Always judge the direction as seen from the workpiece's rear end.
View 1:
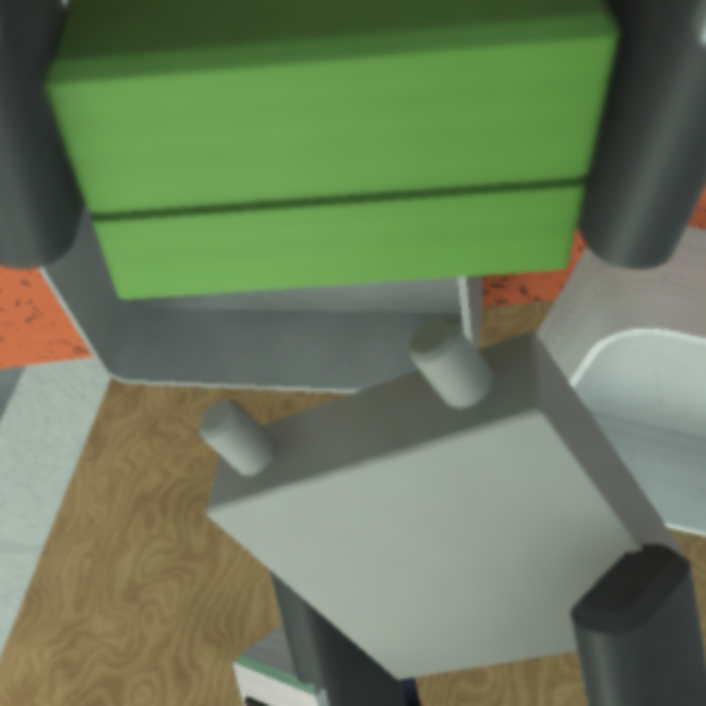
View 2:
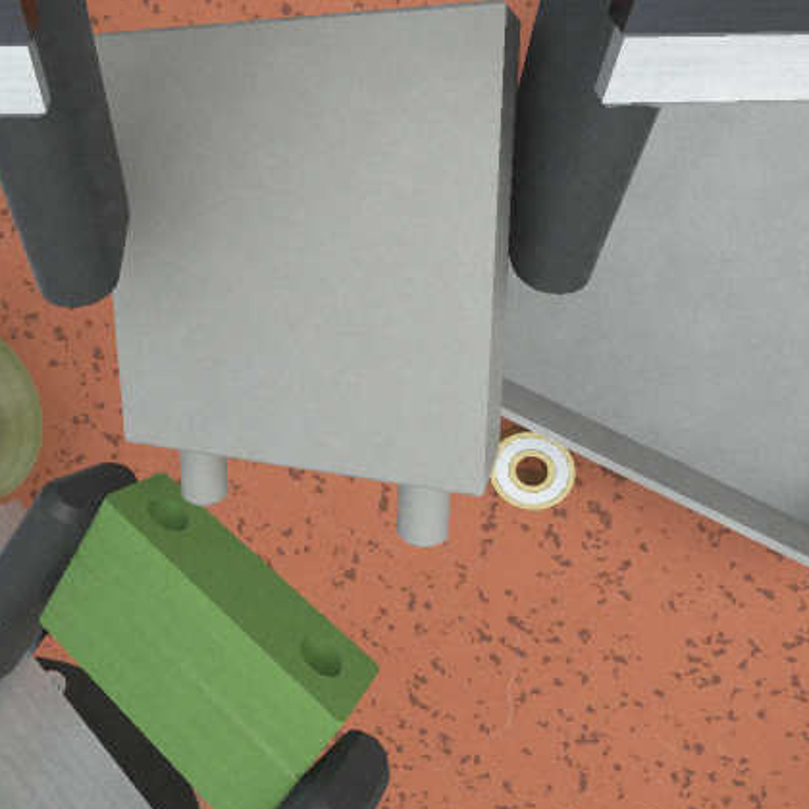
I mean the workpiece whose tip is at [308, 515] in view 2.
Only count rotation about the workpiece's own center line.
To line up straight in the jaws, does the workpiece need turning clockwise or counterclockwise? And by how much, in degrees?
24.3 deg counterclockwise
